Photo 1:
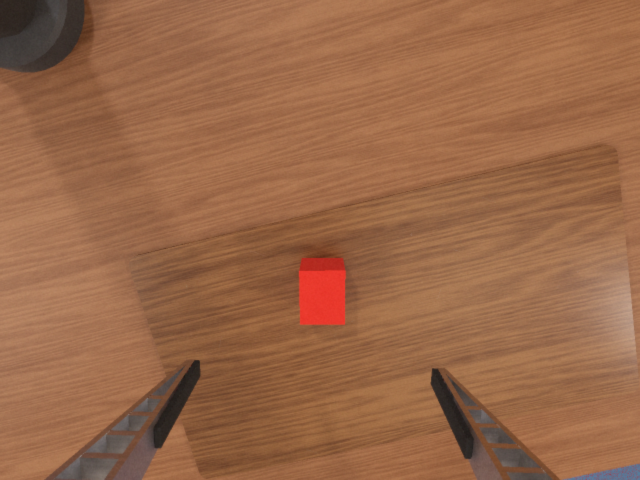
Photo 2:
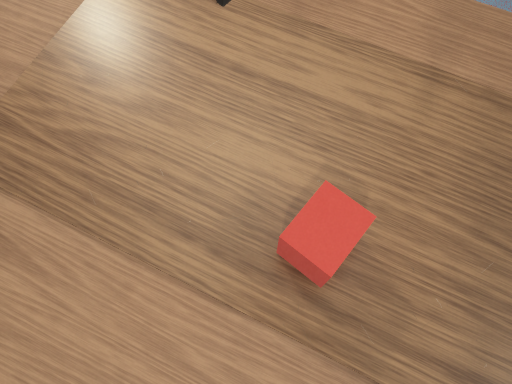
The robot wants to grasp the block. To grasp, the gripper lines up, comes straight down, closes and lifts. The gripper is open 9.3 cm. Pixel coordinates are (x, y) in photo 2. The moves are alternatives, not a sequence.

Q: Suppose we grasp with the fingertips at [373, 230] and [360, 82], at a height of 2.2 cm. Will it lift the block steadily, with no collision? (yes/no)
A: no

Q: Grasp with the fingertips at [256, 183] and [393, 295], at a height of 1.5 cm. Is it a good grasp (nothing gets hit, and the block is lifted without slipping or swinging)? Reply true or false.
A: true

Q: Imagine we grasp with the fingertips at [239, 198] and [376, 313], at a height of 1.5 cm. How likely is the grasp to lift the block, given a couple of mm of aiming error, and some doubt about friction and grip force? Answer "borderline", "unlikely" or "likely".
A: likely

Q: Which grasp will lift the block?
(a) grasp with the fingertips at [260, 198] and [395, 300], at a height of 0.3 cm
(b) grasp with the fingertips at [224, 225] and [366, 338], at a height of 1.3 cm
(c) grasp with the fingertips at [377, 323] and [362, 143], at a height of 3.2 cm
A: (a)

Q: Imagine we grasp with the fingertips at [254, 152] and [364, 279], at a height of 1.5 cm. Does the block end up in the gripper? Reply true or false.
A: true

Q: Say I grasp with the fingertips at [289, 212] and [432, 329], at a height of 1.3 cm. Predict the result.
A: It's held firmly, and lifts cleanly.

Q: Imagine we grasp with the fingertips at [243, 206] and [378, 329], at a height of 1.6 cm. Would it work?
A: Yes.
